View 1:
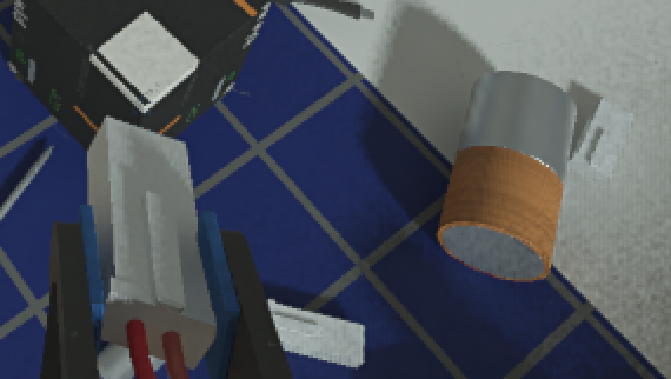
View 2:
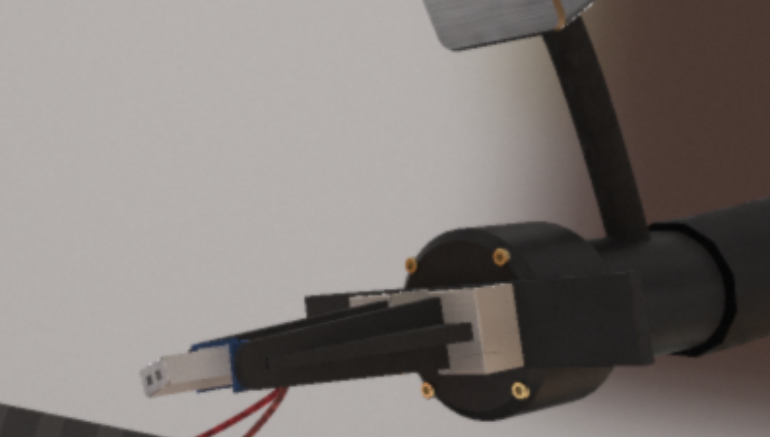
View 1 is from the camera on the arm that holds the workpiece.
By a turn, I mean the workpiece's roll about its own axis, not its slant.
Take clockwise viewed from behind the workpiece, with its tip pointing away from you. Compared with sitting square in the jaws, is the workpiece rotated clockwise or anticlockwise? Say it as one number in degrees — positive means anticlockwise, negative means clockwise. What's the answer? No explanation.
-17.3
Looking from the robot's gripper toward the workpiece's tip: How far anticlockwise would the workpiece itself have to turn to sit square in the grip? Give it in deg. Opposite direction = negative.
17.3
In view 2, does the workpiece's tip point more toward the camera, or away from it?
toward
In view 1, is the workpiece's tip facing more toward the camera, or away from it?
away
